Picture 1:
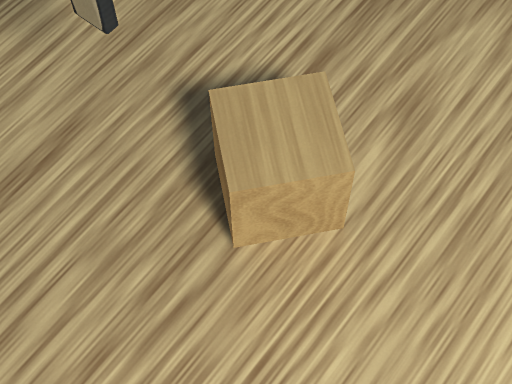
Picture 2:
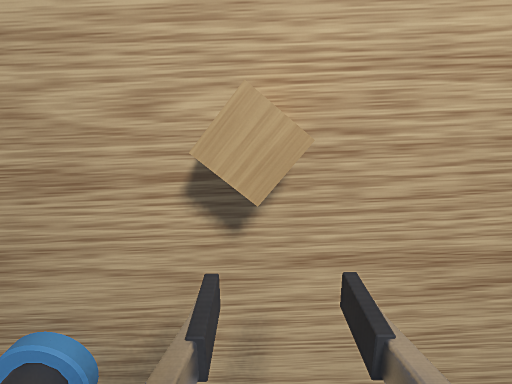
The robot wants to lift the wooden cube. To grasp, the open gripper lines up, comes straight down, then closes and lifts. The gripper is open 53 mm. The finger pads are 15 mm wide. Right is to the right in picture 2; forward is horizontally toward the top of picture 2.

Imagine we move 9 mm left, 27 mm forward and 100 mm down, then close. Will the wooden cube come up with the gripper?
No.

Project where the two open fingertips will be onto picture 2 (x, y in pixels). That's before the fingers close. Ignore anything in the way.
(222, 179) and (294, 179)

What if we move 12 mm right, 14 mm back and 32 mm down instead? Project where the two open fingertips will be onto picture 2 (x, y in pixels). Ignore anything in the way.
(248, 278) and (344, 277)

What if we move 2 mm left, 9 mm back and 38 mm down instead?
(223, 265) and (317, 264)

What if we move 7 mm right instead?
(235, 290) and (356, 289)

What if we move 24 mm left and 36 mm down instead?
(183, 253) and (279, 252)

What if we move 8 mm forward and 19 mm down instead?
(223, 253) and (331, 251)

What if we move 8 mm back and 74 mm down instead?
(232, 238) and (310, 237)

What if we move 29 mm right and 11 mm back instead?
(284, 312) and (402, 311)

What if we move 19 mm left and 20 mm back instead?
(179, 329) and (295, 328)
